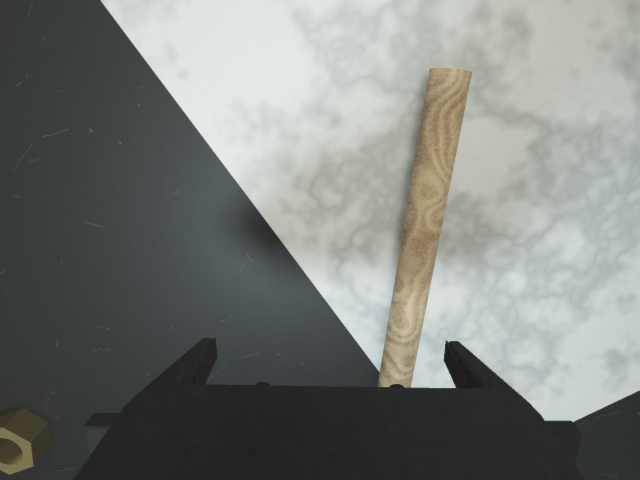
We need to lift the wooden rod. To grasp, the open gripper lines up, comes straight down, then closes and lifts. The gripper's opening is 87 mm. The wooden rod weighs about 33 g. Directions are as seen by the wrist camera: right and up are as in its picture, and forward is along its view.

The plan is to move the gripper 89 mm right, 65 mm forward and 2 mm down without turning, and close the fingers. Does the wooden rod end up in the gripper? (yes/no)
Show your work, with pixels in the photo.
Open fingertips: (410, 319) and (572, 320)
Their height above the table: 10 mm
Way in: a finger hits the wooden rod at (407, 332).
Answer: no
